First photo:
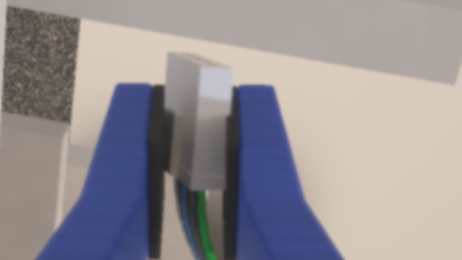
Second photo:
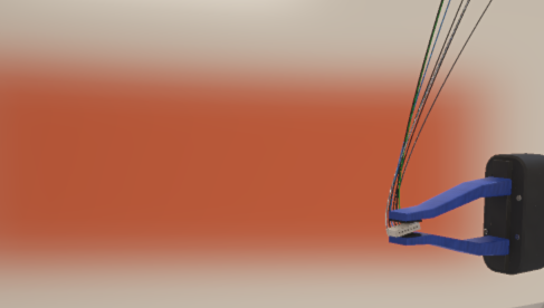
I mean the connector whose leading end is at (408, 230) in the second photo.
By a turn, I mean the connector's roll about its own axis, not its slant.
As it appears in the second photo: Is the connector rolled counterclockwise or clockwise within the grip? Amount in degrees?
16° counterclockwise
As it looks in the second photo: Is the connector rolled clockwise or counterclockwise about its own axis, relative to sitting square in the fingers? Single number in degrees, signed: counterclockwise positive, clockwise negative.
+16
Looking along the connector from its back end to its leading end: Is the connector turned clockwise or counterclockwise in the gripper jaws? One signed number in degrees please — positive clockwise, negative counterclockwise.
+16
